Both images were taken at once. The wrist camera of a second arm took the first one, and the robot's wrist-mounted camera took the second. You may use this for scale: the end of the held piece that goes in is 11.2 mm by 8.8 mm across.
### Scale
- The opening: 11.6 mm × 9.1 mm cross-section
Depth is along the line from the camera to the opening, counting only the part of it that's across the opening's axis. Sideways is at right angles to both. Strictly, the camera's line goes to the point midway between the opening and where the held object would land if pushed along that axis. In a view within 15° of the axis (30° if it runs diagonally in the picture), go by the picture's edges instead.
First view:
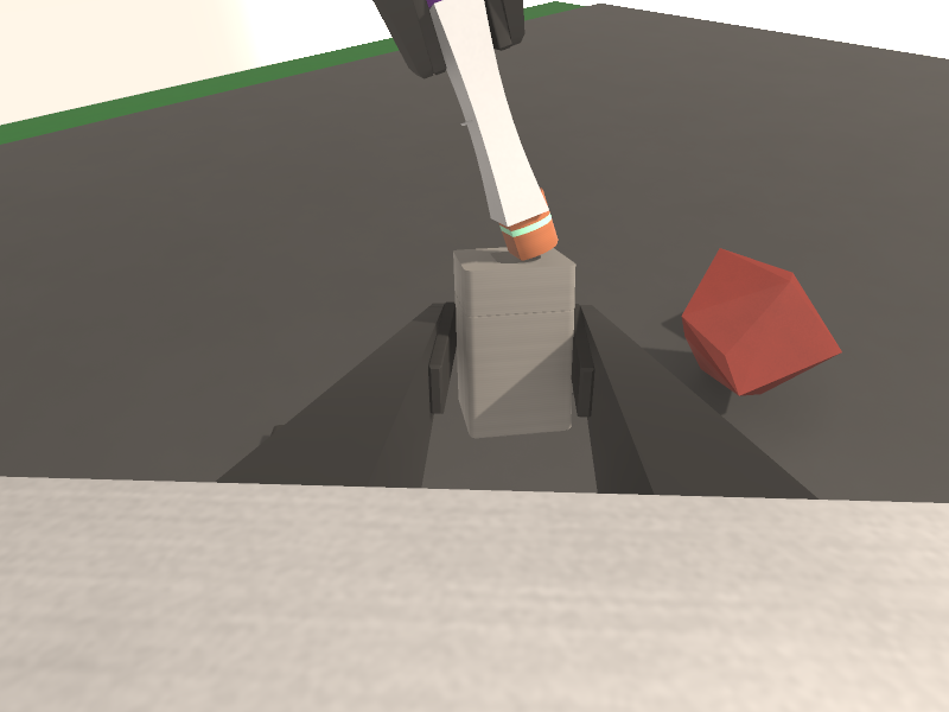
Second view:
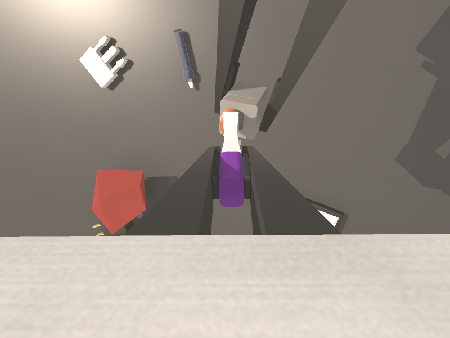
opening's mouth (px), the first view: (510, 257)
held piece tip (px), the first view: (530, 251)
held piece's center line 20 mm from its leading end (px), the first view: (496, 146)
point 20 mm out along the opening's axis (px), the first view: (510, 148)
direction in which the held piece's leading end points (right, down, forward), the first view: [0.33, 0.87, 0.36]
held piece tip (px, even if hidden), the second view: (230, 117)
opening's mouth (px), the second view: (237, 120)
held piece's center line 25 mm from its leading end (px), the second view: (231, 141)
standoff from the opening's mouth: 1 mm
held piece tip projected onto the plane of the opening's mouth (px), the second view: (231, 116)
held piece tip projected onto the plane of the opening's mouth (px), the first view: (530, 257)

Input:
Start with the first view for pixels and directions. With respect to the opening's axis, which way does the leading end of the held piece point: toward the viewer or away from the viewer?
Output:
away

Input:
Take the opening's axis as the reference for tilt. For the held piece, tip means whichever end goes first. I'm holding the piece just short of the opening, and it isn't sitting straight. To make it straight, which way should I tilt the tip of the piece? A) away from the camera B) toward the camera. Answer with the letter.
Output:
B

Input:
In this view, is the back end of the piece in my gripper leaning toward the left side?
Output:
Yes

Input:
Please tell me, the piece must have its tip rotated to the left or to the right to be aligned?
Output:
To the left.

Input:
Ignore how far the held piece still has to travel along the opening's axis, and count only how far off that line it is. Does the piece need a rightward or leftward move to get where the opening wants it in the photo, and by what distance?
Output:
Leftward, 4 mm

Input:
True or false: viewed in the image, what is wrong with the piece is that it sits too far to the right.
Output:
True

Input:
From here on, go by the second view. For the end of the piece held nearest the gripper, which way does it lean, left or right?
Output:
right

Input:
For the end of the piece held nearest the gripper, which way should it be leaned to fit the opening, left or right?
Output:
left
